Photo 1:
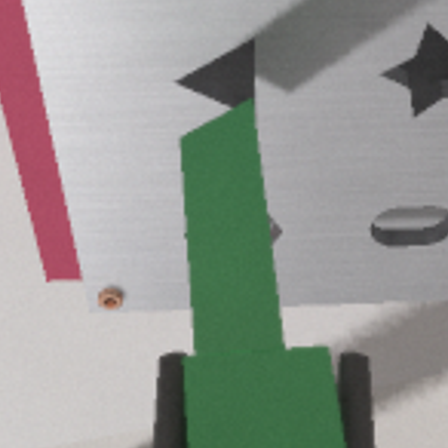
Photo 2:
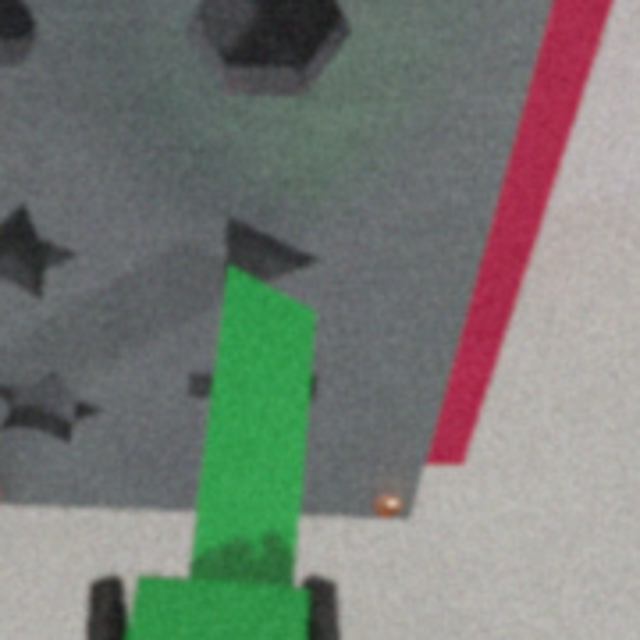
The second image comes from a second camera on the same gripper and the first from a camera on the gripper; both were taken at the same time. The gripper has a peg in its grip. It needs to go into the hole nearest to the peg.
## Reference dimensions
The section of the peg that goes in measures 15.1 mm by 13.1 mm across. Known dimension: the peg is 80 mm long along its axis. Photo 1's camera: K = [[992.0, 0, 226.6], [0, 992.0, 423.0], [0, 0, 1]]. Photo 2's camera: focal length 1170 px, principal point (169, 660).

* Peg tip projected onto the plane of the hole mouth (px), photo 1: (226, 91)
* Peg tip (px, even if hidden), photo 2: (257, 303)

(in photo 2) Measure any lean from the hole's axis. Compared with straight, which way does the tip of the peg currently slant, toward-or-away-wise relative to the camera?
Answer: Away from the camera
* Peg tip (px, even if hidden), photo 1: (228, 131)

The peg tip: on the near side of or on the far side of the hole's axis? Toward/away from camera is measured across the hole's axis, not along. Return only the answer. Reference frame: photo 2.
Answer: Near side

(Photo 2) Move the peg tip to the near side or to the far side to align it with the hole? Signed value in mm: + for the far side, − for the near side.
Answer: 2
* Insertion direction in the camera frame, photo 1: [-0.02, -0.82, 0.58]
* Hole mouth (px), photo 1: (227, 80)
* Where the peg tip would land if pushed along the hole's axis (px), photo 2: (259, 247)
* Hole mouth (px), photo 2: (257, 259)

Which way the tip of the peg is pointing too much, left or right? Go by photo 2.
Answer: It points too much to the right.
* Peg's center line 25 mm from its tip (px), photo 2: (242, 433)
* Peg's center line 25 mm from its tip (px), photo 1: (239, 235)

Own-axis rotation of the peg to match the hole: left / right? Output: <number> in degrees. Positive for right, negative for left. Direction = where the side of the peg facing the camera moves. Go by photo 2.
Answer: 0
